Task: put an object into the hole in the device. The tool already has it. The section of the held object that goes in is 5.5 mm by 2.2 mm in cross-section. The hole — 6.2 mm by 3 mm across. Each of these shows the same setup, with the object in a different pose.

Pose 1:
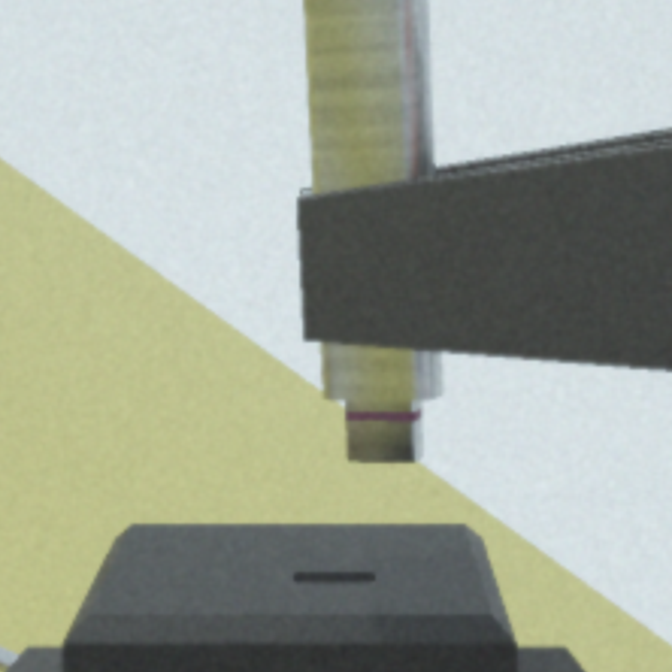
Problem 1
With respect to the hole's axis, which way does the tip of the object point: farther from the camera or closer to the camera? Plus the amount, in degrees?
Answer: 0 deg
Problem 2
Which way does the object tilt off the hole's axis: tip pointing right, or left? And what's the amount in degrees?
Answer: Right, 3 deg
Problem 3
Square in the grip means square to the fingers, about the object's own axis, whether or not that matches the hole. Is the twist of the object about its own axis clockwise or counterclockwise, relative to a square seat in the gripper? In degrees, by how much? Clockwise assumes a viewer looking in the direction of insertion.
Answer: Clockwise, 21 deg
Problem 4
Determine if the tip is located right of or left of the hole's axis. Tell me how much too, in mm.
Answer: Right, 4 mm
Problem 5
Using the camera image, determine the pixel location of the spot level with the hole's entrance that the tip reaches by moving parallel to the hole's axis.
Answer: (385,576)
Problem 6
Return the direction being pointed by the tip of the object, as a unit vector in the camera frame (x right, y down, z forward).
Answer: [0.05, 0.98, 0.17]

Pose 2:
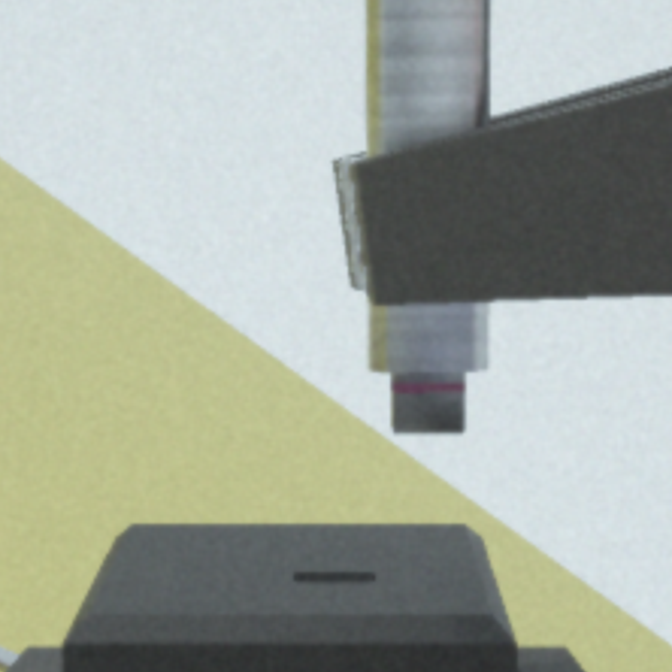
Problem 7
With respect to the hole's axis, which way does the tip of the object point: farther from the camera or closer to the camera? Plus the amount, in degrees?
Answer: Farther, 2 deg
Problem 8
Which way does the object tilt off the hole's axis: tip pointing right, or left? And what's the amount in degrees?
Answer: Right, 1 deg
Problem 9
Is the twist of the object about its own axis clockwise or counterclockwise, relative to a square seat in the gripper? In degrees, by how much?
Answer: Clockwise, 4 deg
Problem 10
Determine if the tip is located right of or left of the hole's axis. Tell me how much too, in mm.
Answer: Right, 7 mm
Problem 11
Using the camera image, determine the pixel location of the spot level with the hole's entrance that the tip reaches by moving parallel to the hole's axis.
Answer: (427,577)
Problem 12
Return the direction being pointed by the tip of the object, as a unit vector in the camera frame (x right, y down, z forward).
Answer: [0.02, 0.98, 0.21]

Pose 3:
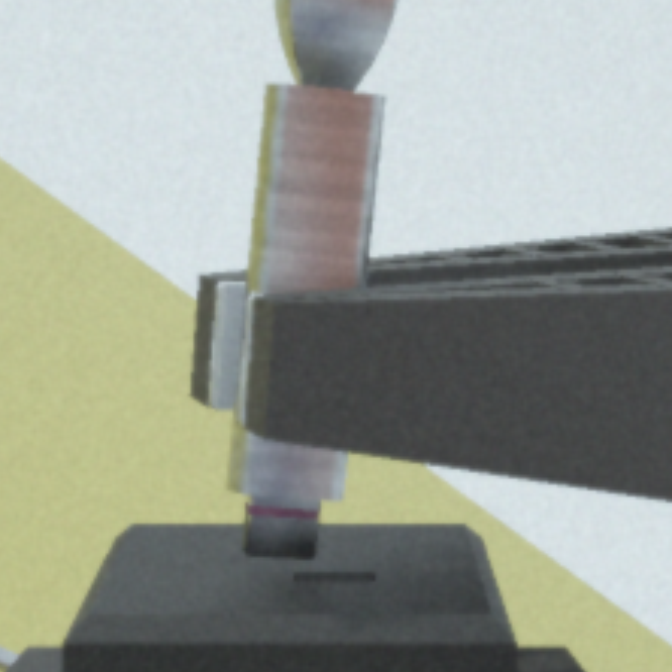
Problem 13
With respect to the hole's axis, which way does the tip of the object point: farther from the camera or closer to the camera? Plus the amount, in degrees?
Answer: Closer, 4 deg
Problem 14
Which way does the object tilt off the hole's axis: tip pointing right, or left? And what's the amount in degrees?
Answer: Left, 6 deg
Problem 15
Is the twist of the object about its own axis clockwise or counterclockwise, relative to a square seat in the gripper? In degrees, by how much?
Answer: Clockwise, 11 deg
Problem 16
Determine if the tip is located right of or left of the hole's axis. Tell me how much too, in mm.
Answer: Left, 4 mm
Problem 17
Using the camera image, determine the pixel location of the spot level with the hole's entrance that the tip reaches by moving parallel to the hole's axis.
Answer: (278,571)
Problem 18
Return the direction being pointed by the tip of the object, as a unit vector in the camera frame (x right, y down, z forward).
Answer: [-0.10, 0.99, 0.11]

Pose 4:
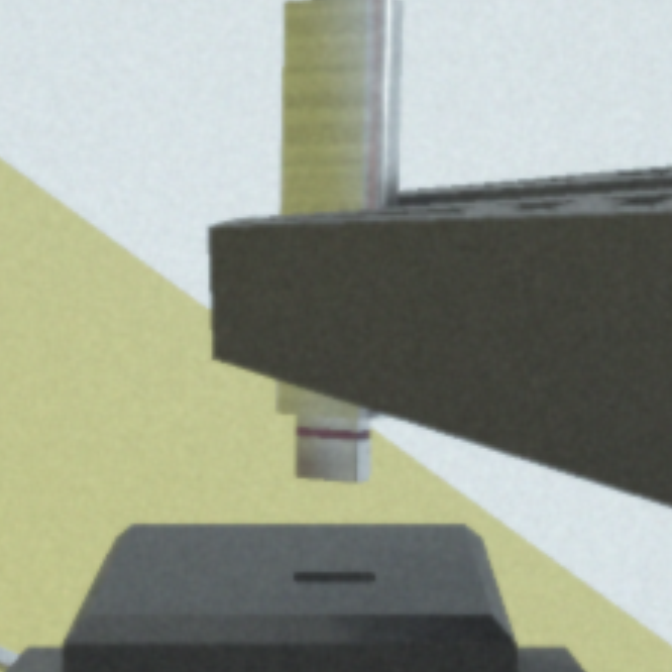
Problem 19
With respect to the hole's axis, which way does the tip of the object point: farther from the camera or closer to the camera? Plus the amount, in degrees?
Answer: Closer, 5 deg
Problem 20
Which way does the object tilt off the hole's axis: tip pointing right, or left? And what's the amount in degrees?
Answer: Left, 2 deg
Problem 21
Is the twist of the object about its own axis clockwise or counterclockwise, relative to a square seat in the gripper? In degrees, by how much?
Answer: 0 deg
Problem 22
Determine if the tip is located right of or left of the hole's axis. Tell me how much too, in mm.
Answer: 0 mm
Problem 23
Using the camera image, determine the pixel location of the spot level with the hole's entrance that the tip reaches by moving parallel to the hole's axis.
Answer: (332,577)
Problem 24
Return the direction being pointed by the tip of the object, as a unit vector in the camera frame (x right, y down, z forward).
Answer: [-0.02, 1.00, 0.08]

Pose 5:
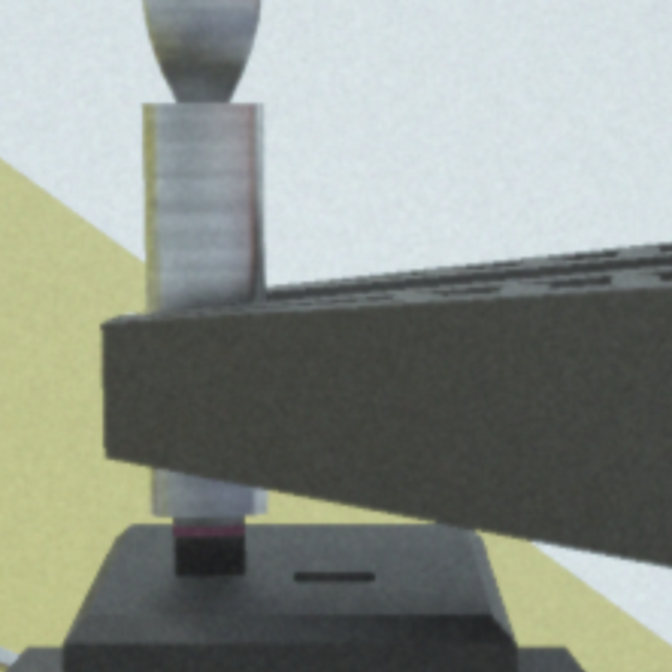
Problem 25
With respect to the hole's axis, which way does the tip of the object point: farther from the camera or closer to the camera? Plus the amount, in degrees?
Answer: 0 deg
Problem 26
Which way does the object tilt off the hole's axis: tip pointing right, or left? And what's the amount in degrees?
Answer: 0 deg
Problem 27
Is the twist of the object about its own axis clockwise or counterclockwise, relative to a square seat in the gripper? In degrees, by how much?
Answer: Counterclockwise, 16 deg
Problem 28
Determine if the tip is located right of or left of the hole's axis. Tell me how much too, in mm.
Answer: Left, 9 mm
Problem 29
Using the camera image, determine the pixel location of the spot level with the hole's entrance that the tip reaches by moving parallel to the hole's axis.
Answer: (209,574)
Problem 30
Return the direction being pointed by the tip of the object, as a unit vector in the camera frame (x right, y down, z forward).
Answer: [0.01, 0.98, 0.18]

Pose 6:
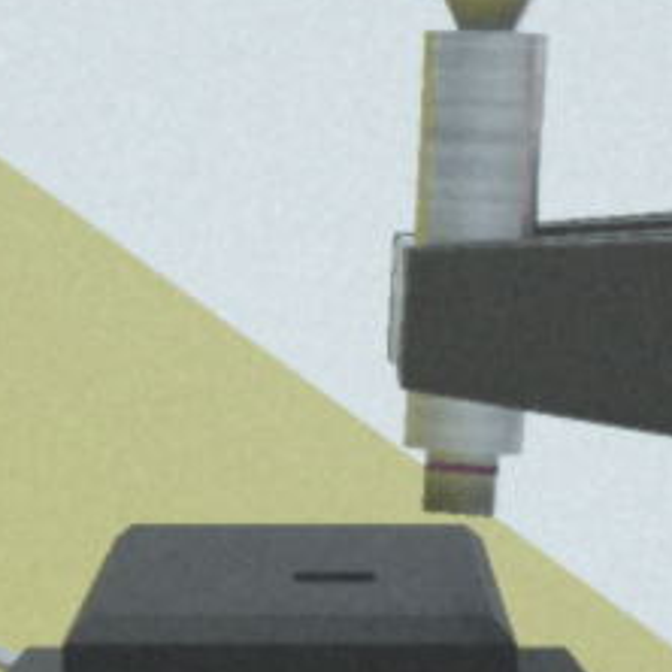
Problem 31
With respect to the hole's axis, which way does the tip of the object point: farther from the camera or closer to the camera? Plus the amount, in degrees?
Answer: Closer, 2 deg
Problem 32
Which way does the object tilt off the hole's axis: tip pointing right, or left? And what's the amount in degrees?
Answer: Left, 3 deg
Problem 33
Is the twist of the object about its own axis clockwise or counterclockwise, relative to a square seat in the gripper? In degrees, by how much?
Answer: Clockwise, 13 deg
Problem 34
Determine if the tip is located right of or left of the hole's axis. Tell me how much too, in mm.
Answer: Right, 9 mm
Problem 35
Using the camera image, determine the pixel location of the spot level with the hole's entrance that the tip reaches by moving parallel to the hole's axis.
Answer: (459,577)
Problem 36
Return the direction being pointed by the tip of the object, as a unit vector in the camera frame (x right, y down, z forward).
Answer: [-0.04, 0.99, 0.14]

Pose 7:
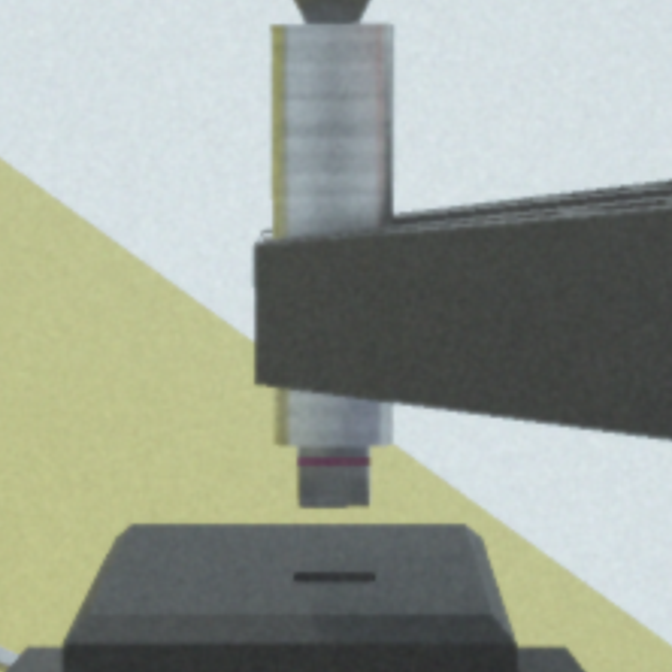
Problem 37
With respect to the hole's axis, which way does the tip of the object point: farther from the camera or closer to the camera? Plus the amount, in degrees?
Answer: 0 deg
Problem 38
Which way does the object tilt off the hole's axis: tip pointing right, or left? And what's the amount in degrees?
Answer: 0 deg
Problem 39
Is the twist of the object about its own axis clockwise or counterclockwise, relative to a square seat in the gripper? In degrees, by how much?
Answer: 0 deg
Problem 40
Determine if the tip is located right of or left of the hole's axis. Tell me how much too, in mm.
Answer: 0 mm
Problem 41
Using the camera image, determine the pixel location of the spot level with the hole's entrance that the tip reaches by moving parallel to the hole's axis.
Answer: (334,577)
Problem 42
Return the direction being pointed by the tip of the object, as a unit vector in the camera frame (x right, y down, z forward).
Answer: [0.01, 0.98, 0.18]

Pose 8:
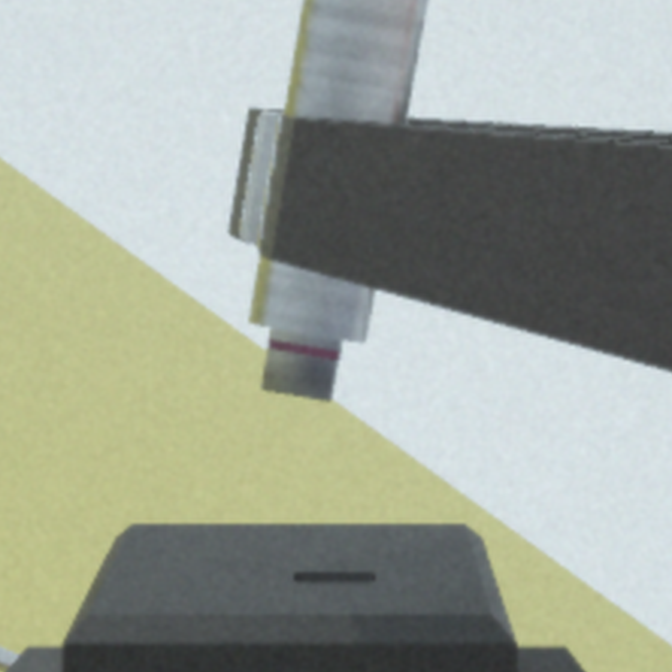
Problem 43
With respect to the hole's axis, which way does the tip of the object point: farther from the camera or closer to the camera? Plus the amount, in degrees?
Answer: 0 deg
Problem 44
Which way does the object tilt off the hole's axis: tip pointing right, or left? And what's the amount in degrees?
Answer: Left, 10 deg
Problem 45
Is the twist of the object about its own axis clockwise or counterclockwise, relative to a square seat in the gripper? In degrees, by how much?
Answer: Clockwise, 13 deg
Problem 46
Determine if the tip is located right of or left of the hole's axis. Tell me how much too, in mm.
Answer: Left, 3 mm
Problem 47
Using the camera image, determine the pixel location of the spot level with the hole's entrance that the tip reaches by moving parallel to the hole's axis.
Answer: (297,574)
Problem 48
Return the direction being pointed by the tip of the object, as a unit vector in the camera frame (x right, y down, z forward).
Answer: [-0.17, 0.97, 0.18]
